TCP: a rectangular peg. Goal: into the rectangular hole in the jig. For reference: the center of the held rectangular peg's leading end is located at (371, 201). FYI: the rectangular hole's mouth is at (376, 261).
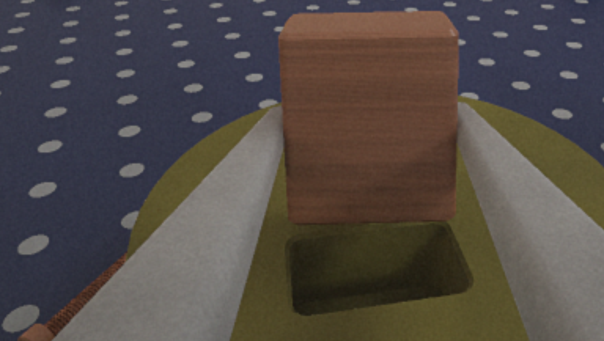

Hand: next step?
Tilt the rectangular peg's back end 8.1° closer to the camera, pivoting on its leading end. Roll it 9.2° counterclockwise, as seen from its back end. Shift the rectangular peg 1.2 mm right and 8.7 mm closer to the camera. Then push it straight in.
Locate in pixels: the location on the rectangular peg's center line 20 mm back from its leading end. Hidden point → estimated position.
(369, 123)
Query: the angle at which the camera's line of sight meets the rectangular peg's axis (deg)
59.8
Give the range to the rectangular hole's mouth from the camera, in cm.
14.5 cm
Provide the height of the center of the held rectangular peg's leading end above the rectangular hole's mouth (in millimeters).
10.3
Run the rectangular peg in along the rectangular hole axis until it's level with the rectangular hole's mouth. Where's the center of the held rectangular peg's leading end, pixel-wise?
(371, 235)
